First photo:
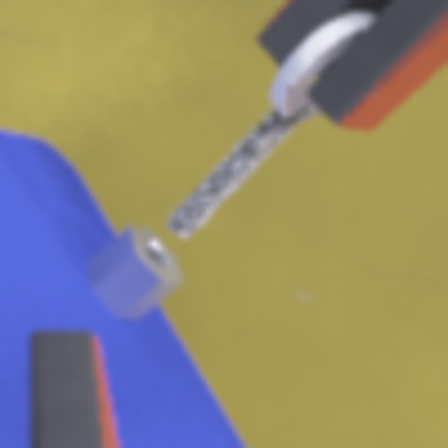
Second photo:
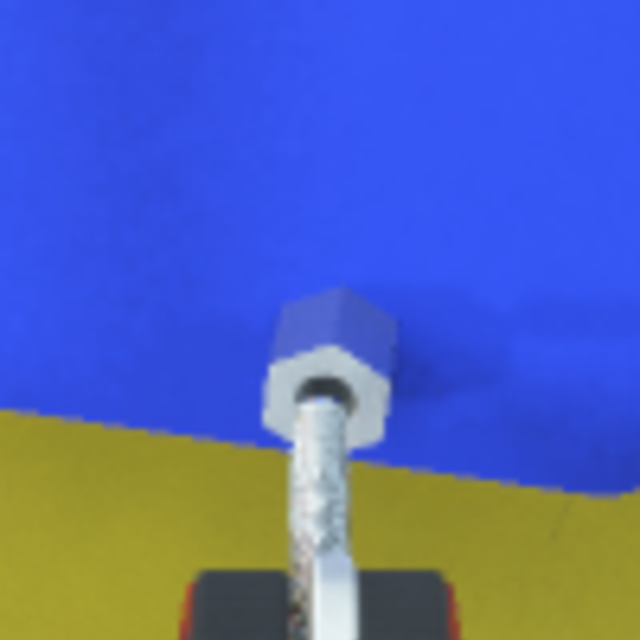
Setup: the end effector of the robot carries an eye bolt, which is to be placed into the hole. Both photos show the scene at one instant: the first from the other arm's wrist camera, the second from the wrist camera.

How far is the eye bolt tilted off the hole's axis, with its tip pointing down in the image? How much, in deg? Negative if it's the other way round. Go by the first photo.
+6
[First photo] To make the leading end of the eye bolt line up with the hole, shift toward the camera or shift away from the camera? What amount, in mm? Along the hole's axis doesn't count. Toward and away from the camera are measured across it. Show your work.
The first photo: tip at (177, 228), hole at (156, 254)
The second photo: tip at (320, 418), hole at (325, 402)
Let g be the gap along the axis, d the offset away from the first photo's camera, and s the offset downward in the first photo
s ≈ -1.1 mm
In the first photo it looks 5.7 mm out along the axis: 0.92 g + 0.38 d = 5.7
In the second photo it looks 1.5 mm out along the axis: 0.56 g + 0.76 d + 0.35 s = 1.5
Solving: g = 7.4 mm, d = -3.0 mm
So: Away, 3.0 mm
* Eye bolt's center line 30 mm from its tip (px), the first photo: (296, 104)
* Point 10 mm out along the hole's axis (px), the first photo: (197, 220)
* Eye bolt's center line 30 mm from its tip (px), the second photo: (320, 626)
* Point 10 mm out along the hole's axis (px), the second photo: (314, 462)
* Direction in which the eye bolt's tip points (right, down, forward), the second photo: [0.00, -0.50, 0.87]
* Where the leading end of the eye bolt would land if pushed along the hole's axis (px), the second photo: (327, 375)
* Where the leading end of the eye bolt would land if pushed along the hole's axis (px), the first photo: (147, 254)
